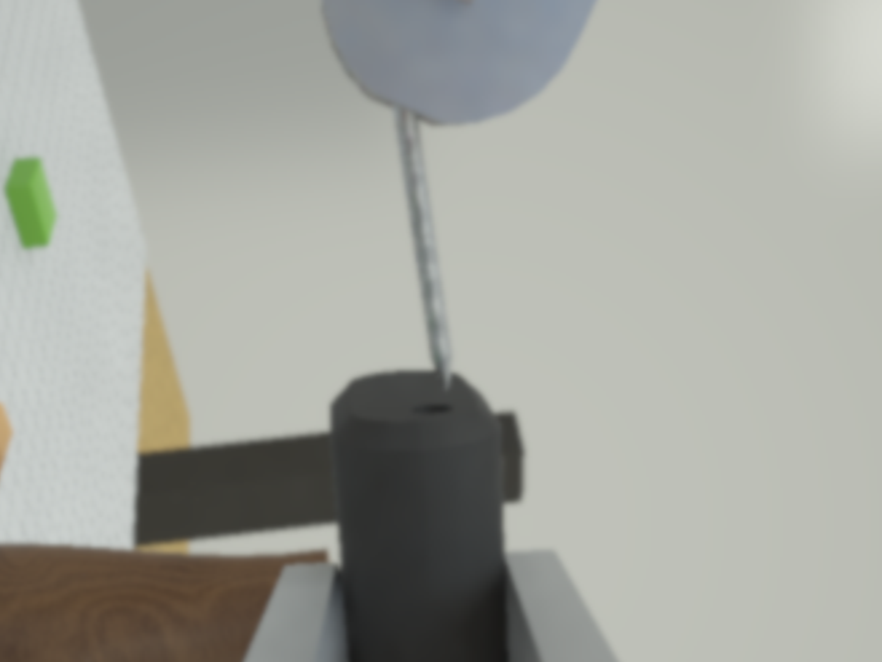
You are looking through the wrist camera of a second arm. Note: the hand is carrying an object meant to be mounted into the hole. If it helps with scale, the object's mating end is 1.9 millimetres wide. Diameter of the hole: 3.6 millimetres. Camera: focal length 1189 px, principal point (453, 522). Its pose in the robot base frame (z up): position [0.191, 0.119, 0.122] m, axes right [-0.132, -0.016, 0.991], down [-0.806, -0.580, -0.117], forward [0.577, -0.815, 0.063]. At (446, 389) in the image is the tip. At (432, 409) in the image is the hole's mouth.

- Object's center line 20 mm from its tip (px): (410, 147)
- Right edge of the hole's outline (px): (453, 407)
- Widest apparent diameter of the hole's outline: 42 px
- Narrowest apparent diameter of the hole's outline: 9 px
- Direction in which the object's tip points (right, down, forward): [0.14, 0.91, 0.40]
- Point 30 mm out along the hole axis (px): (412, 31)
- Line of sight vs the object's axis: 73°
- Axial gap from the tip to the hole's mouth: 1.6 mm
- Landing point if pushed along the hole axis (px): (447, 408)
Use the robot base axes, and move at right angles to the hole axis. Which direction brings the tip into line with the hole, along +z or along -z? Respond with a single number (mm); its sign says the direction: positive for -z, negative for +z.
1.3
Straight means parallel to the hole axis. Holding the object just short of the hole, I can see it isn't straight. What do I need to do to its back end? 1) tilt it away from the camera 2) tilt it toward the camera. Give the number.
1
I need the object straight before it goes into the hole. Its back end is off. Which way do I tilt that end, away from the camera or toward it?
Away from the camera.
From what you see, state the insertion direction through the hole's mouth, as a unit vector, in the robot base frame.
[-0.60, -0.80, -0.05]
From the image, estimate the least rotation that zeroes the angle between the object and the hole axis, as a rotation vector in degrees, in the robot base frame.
[5, -3, -5]
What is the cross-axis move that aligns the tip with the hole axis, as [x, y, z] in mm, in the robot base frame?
[0.1, 0.0, -1.3]
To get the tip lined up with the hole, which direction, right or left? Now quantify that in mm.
Left, 1.3 mm
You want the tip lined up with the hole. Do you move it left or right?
Left
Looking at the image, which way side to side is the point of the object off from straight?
Right
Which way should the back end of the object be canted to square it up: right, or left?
It should be canted right.
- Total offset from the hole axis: 1.3 mm
